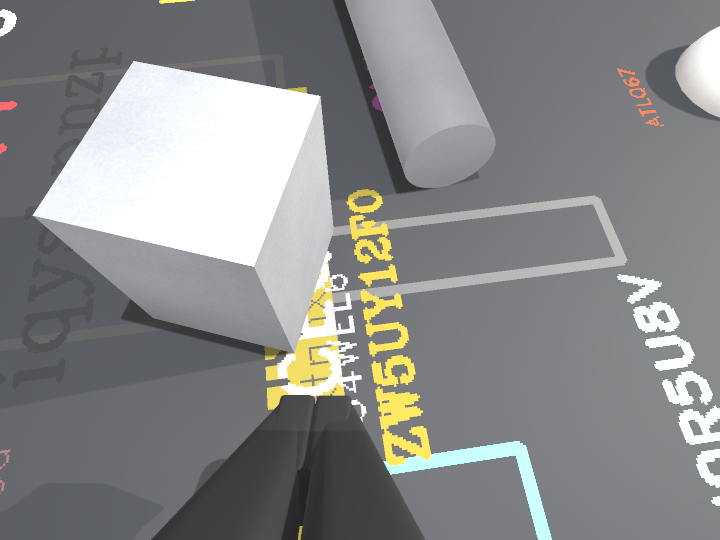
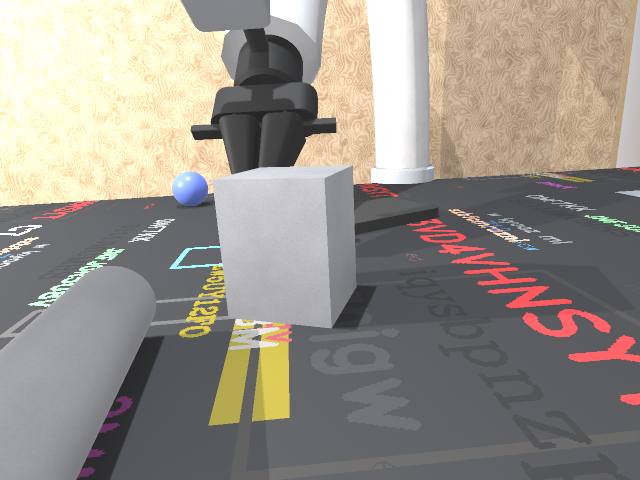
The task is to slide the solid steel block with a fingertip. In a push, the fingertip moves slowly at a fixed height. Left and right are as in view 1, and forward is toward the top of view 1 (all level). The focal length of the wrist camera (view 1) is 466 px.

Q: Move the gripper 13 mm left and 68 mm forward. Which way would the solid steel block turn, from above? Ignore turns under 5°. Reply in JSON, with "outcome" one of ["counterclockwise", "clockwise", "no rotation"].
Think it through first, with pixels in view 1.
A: The push goes from [316, 421] to [281, 177].
In view 1, it goes mostly up.
The center of mass is at [223, 224]. Projected to the push's height, it's at [219, 216].
The push's line passes right of the center of mass.
Pushing up, right of the center of mass, turns it counterclockwise.
Answer: {"outcome": "counterclockwise"}

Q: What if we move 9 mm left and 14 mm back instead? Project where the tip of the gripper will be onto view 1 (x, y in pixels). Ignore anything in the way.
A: [272, 486]

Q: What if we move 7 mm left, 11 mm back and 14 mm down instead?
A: [292, 475]
